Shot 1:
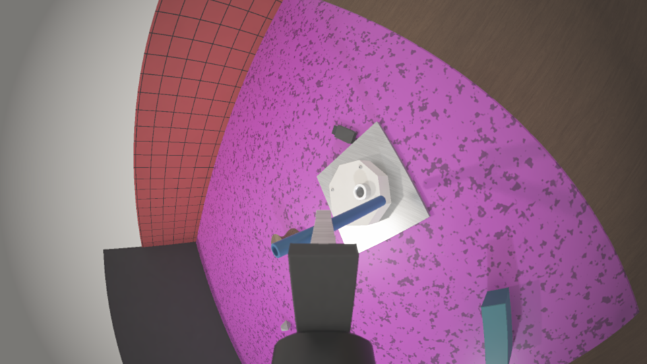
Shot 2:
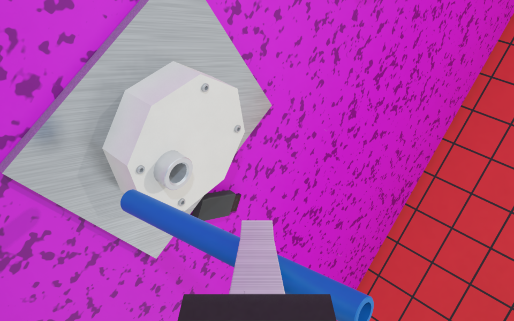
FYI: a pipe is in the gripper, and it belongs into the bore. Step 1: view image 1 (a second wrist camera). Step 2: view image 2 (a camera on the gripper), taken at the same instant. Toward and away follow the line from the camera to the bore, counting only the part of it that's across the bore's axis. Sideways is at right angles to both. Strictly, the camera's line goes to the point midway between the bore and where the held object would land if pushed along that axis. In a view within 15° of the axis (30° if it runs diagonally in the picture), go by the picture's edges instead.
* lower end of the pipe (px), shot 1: (381, 200)
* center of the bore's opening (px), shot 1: (359, 192)
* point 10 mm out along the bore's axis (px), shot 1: (354, 192)
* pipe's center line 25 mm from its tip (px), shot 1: (367, 207)
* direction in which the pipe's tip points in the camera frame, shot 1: [0.73, -0.22, 0.64]
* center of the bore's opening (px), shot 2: (179, 174)
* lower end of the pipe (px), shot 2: (130, 200)
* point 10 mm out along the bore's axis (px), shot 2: (191, 182)
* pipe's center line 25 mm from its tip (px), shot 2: (162, 216)
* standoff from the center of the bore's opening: 6.6 mm
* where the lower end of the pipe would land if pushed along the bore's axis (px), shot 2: (122, 194)
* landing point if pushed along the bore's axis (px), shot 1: (384, 200)

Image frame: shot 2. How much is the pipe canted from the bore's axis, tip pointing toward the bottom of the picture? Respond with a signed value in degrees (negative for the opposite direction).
8

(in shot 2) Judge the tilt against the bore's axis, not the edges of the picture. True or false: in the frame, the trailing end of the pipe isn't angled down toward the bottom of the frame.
True

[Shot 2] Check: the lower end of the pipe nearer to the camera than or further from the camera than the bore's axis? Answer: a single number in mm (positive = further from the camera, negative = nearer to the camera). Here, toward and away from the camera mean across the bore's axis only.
-25.0

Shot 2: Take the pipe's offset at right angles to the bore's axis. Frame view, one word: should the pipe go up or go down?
up

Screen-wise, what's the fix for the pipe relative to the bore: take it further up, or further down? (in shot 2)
Take it further up on the screen.

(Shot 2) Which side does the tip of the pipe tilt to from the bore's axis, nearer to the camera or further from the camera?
further

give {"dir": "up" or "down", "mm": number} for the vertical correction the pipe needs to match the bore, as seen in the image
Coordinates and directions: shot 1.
{"dir": "up", "mm": 12.2}

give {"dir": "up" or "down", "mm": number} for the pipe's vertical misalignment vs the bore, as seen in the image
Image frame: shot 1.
{"dir": "down", "mm": 12.2}
